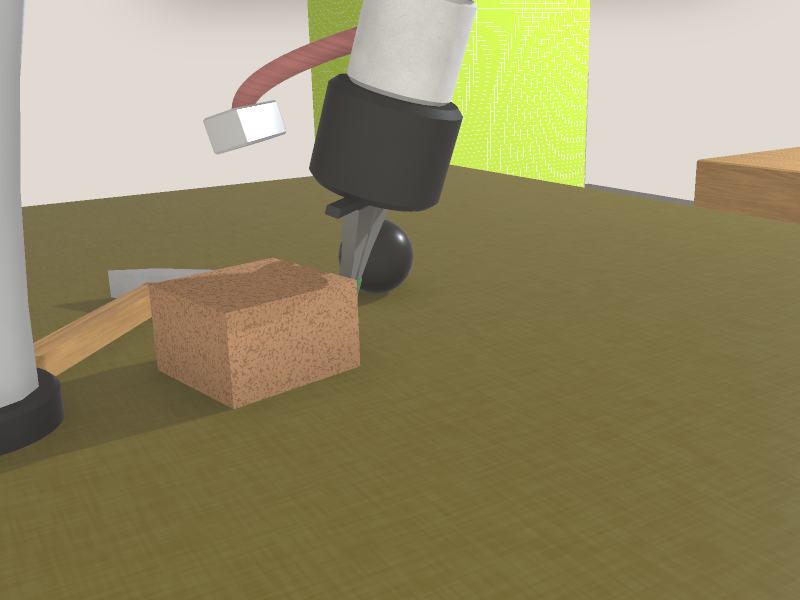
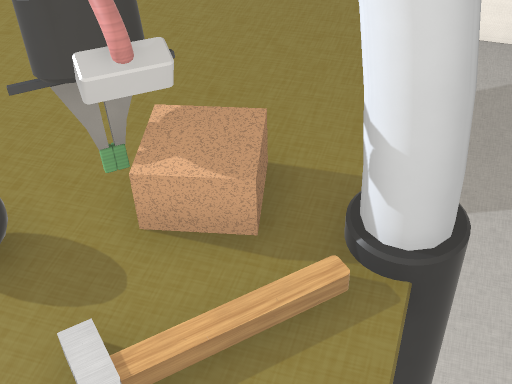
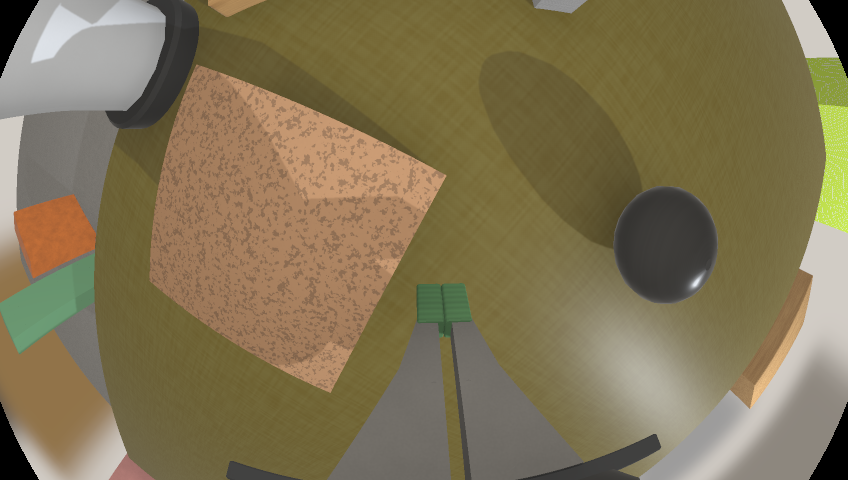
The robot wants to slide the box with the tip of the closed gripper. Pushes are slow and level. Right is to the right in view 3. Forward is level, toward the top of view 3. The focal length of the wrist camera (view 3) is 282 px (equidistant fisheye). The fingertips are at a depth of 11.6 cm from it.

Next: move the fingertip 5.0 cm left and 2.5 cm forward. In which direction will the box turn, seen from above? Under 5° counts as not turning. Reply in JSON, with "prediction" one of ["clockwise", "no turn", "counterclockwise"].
{"prediction": "no turn"}
